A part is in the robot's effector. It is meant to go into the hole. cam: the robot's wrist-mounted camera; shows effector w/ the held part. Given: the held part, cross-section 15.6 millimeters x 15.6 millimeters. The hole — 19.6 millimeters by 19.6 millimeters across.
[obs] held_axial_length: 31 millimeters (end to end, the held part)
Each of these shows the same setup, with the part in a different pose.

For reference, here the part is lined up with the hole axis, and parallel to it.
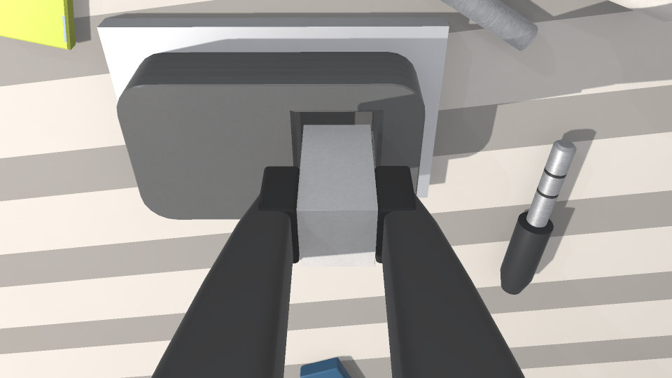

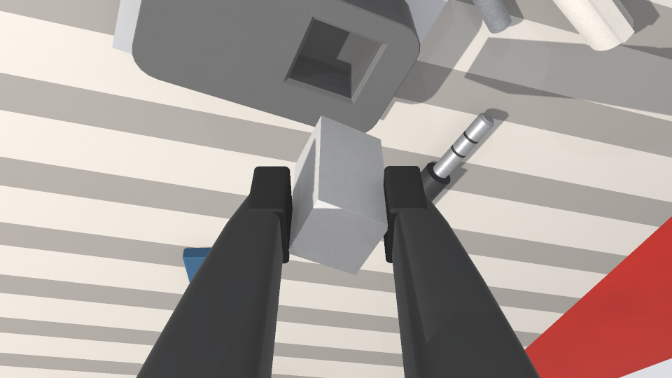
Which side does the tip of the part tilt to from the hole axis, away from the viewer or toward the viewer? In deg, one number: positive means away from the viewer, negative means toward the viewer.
8

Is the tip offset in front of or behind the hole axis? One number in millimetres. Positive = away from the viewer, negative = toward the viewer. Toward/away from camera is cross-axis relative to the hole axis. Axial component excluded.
4.6

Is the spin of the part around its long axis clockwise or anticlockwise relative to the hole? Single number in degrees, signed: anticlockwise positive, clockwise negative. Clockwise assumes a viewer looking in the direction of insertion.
-1

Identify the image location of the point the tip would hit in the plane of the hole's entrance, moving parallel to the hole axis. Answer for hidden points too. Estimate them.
(330, 78)

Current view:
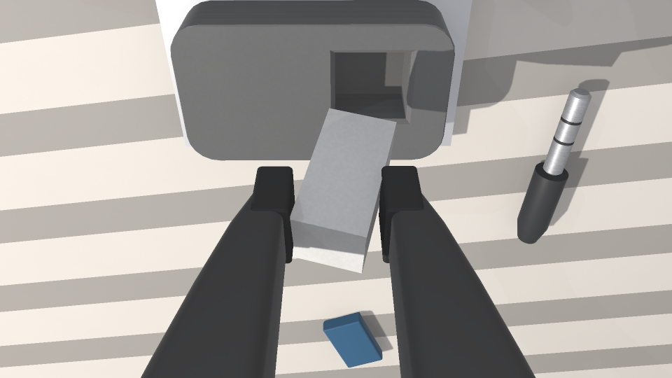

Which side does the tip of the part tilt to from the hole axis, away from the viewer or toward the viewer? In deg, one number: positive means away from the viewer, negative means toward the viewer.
-15

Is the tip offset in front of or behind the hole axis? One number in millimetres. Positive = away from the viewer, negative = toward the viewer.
1.3

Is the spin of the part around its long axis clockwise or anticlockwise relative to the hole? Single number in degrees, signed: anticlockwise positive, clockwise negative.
-4

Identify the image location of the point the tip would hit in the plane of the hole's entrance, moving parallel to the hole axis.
(357, 94)

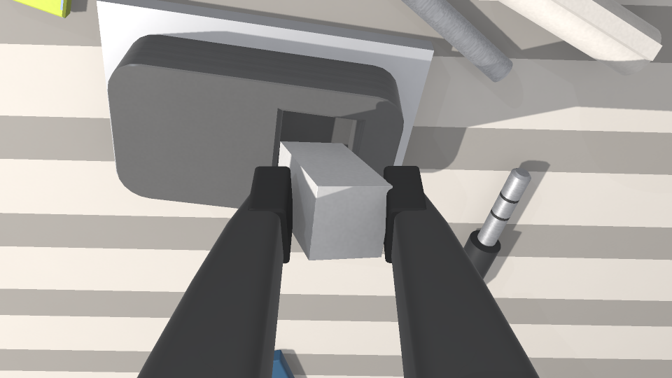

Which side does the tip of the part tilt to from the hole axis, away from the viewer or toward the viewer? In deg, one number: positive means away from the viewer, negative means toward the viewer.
18

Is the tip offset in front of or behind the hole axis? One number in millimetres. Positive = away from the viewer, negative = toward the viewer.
0.6

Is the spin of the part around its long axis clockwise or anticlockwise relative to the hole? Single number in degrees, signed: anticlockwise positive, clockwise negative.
-1

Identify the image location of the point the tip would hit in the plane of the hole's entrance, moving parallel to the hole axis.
(309, 151)

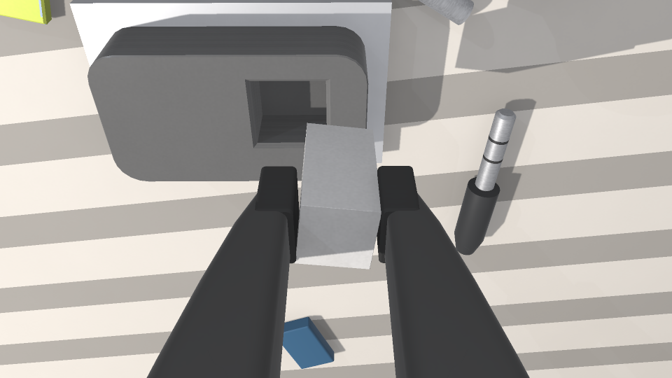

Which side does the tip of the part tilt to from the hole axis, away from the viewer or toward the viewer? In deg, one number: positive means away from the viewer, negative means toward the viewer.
3

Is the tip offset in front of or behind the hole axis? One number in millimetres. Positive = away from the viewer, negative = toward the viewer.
-1.6

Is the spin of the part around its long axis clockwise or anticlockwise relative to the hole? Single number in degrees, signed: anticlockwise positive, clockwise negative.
-7

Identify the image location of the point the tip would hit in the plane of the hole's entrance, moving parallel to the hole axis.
(336, 113)

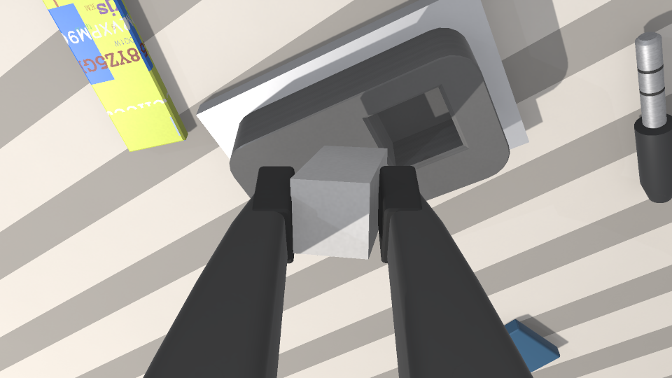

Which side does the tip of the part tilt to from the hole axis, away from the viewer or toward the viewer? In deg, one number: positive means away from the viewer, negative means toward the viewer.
23

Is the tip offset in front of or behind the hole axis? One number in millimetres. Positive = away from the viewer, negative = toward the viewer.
0.4

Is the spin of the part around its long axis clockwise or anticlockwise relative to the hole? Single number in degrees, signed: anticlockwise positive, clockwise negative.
-25

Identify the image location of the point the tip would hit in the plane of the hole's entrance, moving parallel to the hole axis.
(353, 143)

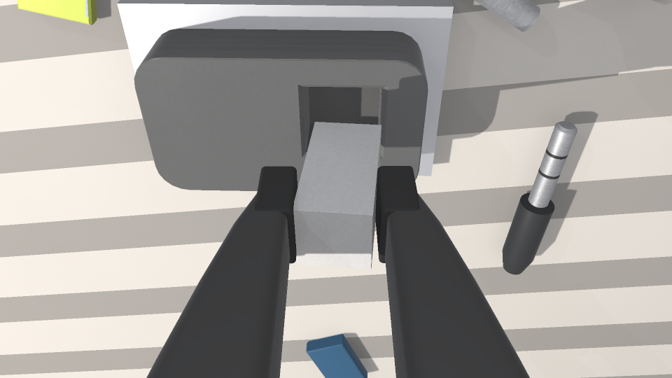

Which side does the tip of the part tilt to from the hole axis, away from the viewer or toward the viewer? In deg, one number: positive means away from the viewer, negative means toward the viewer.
-1

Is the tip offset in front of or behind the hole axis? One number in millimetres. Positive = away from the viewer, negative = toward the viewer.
1.1

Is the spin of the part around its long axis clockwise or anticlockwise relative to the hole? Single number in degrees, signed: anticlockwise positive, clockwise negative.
1

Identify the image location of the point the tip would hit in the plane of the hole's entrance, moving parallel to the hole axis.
(348, 127)

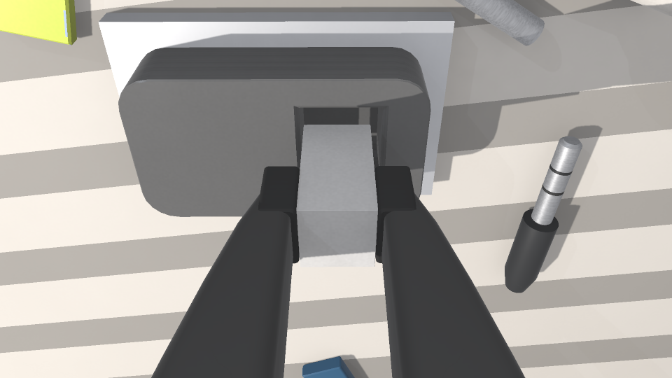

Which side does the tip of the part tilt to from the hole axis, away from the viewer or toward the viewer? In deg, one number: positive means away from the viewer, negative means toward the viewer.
0

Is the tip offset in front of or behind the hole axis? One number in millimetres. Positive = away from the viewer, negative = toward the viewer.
1.5

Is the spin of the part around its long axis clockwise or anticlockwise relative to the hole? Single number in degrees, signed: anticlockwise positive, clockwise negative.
0

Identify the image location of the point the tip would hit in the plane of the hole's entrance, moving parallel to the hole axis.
(337, 150)
